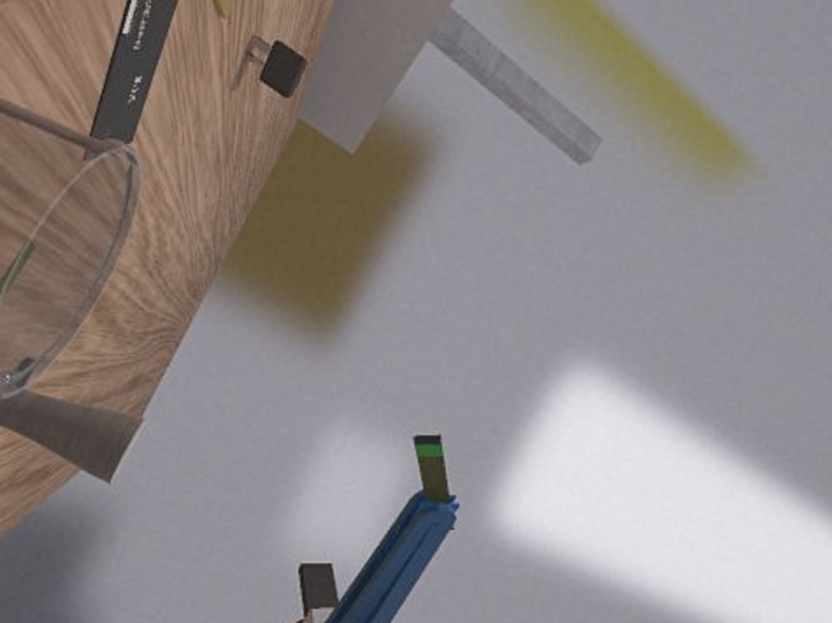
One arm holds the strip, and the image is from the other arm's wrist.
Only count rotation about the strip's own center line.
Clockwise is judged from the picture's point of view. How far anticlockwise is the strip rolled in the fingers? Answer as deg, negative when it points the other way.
-20
